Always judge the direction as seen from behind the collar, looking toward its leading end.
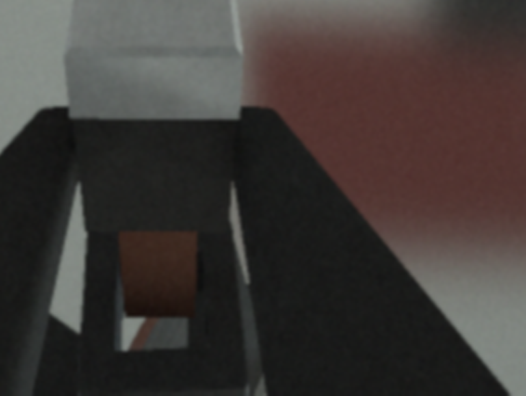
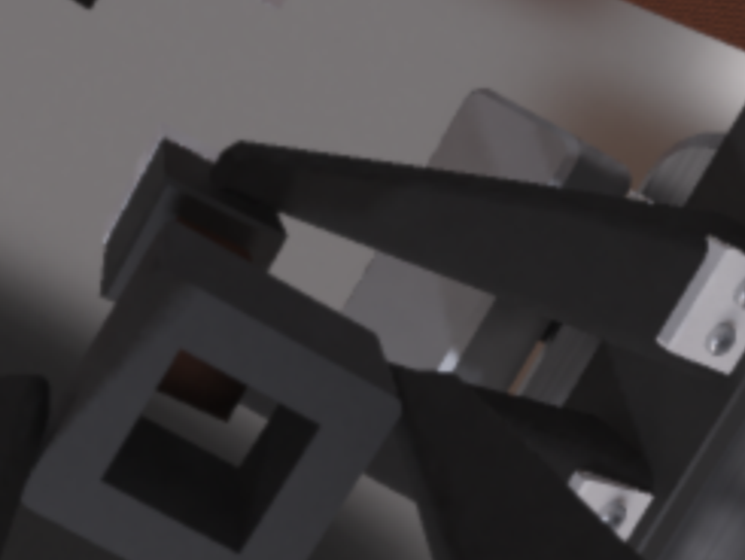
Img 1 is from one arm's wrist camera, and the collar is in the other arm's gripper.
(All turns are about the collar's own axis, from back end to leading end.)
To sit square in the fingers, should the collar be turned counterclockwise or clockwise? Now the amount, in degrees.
counterclockwise, 31°
